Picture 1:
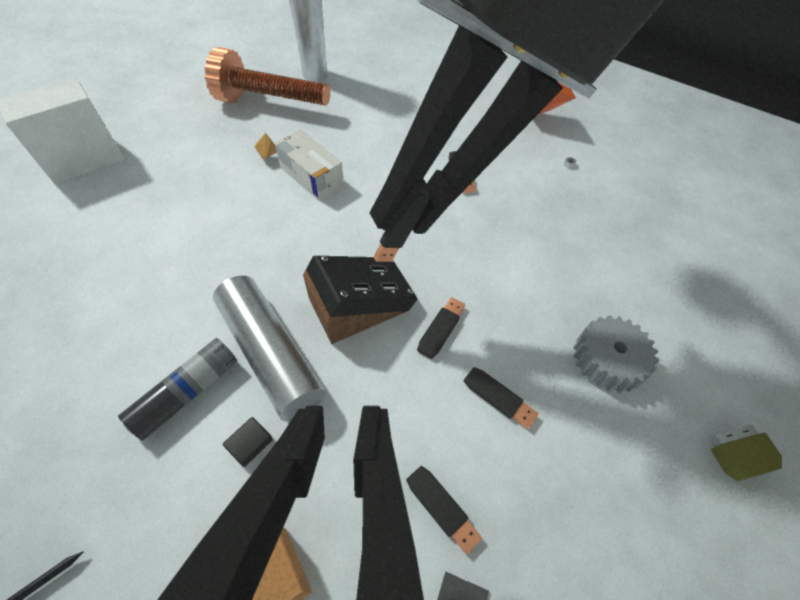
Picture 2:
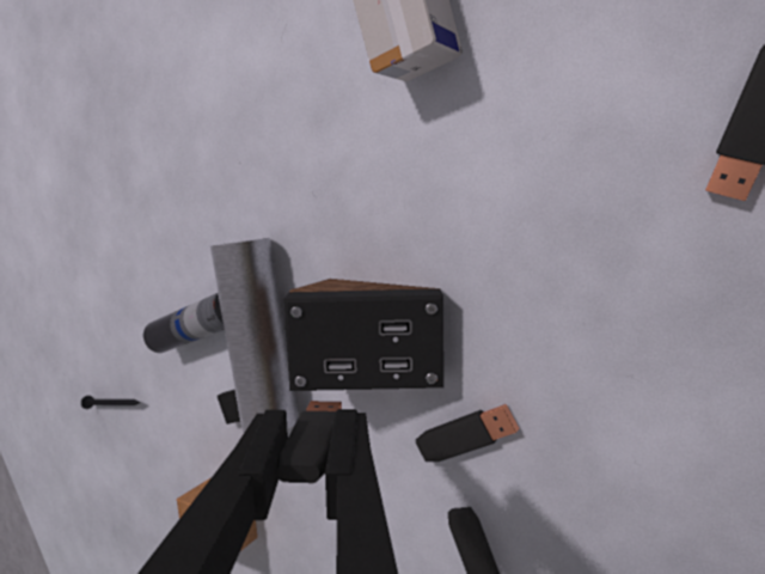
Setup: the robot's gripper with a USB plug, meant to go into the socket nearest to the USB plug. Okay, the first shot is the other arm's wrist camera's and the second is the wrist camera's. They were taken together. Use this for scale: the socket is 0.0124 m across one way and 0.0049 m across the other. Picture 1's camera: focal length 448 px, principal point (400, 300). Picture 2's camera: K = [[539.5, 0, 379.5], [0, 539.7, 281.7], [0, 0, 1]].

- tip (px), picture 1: (382, 259)
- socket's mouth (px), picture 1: (361, 286)
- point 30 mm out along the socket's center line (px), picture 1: (382, 254)
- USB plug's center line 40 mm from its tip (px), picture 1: (411, 206)
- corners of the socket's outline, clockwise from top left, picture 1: (352, 284), (367, 283), (370, 289), (355, 289)
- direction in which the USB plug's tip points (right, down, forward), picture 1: [-0.43, 0.67, 0.60]
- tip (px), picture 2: (326, 406)
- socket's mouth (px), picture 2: (340, 365)
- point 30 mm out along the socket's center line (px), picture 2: (334, 393)
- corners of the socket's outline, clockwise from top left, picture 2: (325, 360), (354, 360), (354, 371), (326, 371)
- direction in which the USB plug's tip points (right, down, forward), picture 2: [0.06, -0.17, 0.98]
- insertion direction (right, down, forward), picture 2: [0.01, -0.19, 0.98]
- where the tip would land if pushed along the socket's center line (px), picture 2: (333, 377)
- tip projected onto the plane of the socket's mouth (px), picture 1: (360, 292)
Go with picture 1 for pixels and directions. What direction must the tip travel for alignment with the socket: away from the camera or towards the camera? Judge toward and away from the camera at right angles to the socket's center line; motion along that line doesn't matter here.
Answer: away
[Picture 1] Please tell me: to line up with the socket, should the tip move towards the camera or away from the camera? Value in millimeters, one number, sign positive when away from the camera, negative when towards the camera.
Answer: +5.7
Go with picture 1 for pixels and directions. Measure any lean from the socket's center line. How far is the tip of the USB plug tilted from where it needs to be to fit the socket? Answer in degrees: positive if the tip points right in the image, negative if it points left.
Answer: +3°
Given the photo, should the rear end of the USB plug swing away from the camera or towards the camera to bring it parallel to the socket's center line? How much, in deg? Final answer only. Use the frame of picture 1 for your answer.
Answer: away, 1°
